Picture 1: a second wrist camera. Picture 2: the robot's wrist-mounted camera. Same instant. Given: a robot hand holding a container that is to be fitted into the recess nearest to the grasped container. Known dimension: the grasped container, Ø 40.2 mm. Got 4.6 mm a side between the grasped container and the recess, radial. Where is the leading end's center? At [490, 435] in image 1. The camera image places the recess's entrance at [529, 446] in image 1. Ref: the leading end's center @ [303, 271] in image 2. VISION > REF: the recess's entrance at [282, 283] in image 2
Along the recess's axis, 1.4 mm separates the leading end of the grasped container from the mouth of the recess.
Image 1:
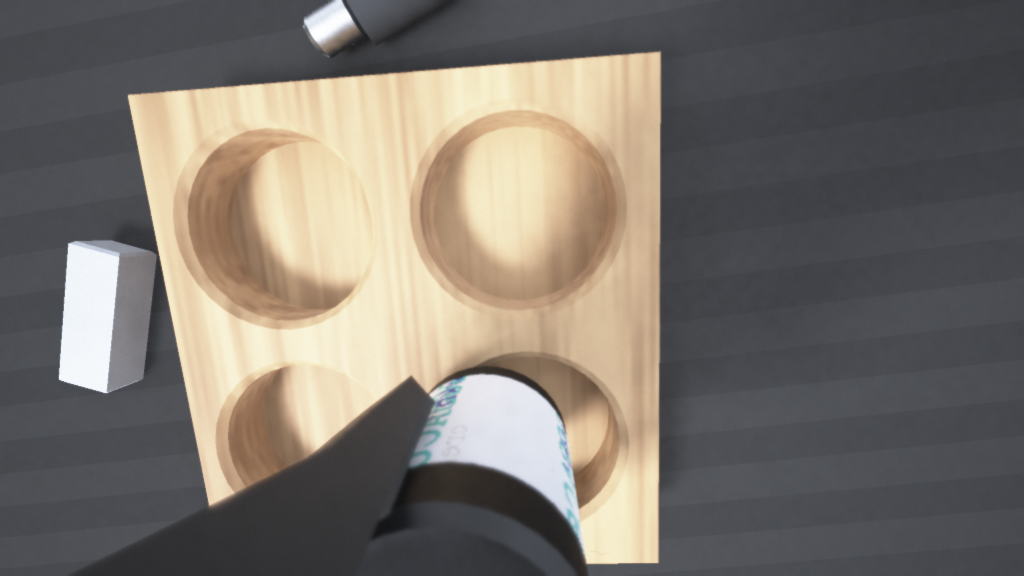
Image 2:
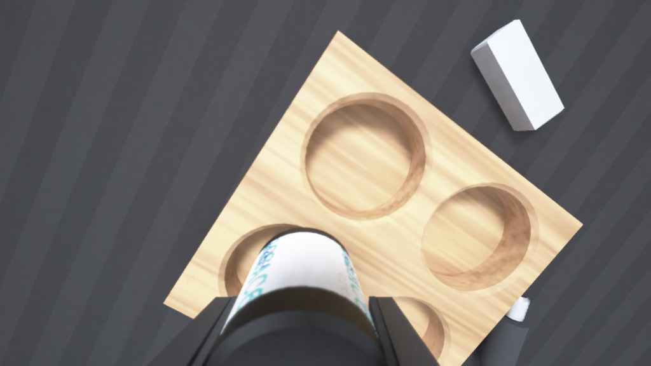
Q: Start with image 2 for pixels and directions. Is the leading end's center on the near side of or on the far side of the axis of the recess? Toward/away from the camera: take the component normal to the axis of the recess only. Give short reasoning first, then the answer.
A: Image 2: leading end at [303, 271], recess at [282, 283]
Image 1: leading end at [490, 435], recess at [529, 446]
Let g be the gap along the axis, d the offset away from image 2's camera, and s the offset to the right in image 2
s ≈ 8.4 mm
In image 2 it looks -5.7 mm out along the axis: 0.56 g + 0.83 d - 0.06 s = -5.7
In image 1 it looks -2.5 mm out along the axis: 0.53 g - 0.41 d - 0.74 s = -2.5
Solving: g = 1.4 mm, d = -7.2 mm
Answer: near side
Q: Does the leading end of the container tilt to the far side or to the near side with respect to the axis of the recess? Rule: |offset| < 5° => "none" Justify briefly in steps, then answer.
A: If it were straight, the container would be seen about 31° from end-on
It's seen about 30° from end-on
Its back end leans 31 - 30 = 1° to the near side, so its leading end points to the far side
Answer: none
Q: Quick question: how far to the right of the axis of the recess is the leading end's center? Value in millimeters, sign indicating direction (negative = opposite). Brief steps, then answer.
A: Leading end at [303, 271], recess at [282, 283]
Gap along the axis ≈ 1.4 mm
Pushed straight in, it lands at [304, 269]
Its miss has a component of 19.9 px right
Scale that way ≈ 2.37 px/mm
Offset = 19.9 / 2.37 = 8.4 mm
Answer: 8.4
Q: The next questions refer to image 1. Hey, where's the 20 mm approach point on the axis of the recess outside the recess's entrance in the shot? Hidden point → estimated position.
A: [529, 499]
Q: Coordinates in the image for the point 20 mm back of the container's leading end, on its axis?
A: [479, 486]
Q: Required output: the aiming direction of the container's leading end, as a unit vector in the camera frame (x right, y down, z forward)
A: [0.06, -0.16, 0.99]
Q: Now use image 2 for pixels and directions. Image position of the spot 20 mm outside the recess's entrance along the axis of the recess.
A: [275, 318]
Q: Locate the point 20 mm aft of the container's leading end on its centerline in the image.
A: [302, 303]
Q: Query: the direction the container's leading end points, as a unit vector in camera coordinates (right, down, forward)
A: [-0.06, -0.16, 0.98]
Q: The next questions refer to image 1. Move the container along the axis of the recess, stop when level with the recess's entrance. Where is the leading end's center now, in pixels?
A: [490, 432]
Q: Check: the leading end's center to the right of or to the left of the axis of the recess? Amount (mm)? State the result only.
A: 10.7 mm left
